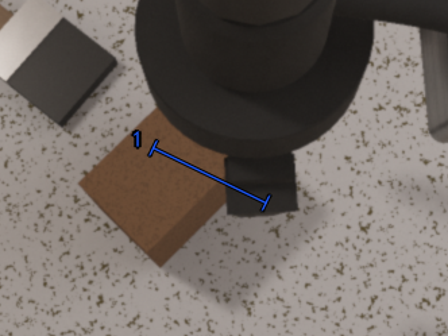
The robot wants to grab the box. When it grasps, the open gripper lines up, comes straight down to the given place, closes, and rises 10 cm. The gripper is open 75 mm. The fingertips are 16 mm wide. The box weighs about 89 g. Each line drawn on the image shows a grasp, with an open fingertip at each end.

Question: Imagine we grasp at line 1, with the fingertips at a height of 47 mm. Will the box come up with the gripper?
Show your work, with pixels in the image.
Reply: Open fingertips: [153, 148] and [265, 202]
Way in: a finger hits the box at [140, 145].
Answer: No
